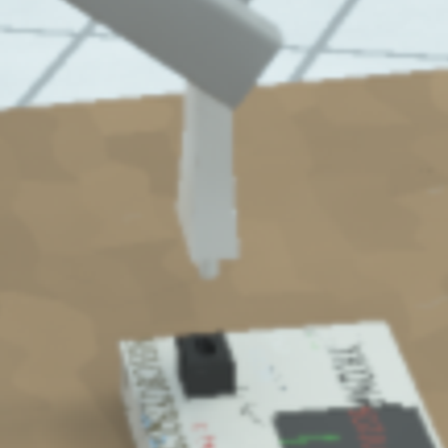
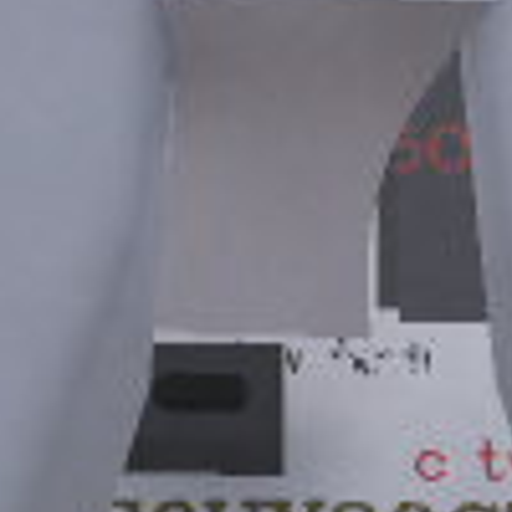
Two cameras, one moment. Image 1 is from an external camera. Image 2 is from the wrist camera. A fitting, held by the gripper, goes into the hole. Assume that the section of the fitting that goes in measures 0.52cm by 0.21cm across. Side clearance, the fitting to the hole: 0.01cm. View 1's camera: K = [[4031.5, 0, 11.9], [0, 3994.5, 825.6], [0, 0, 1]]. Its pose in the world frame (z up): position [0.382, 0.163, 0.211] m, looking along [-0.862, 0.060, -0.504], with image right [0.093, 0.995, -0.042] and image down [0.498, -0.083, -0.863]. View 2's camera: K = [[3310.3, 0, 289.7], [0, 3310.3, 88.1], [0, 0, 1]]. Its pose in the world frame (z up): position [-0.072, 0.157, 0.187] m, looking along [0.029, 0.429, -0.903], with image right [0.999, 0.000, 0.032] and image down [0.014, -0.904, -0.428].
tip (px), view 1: (207, 269)
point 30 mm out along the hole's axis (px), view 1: (200, 115)

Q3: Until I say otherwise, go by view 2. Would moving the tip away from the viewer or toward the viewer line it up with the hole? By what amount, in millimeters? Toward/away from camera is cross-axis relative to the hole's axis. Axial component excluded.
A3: 0 mm

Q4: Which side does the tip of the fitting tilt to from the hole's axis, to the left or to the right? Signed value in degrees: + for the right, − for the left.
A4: -5

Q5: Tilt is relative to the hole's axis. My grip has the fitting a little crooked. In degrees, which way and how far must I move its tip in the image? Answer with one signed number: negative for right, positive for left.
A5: -5°
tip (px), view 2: (226, 317)
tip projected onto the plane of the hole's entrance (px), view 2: (223, 387)
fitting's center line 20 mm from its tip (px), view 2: (267, 160)
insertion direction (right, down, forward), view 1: [0.04, 0.86, 0.50]
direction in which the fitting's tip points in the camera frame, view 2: [-0.12, 0.44, 0.89]
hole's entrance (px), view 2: (201, 392)

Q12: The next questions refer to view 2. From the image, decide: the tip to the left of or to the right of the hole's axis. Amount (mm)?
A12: 1 mm right

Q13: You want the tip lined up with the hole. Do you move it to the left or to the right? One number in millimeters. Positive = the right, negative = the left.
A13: -1
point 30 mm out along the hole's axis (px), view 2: (205, 175)
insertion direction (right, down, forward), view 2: [-0.03, 0.43, 0.90]
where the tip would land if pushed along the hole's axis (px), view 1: (208, 350)
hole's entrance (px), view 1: (205, 346)

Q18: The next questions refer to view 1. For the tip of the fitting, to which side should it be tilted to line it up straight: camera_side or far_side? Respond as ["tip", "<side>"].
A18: ["tip", "camera_side"]

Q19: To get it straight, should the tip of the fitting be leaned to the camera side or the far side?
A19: Lean it 5° to the camera side.
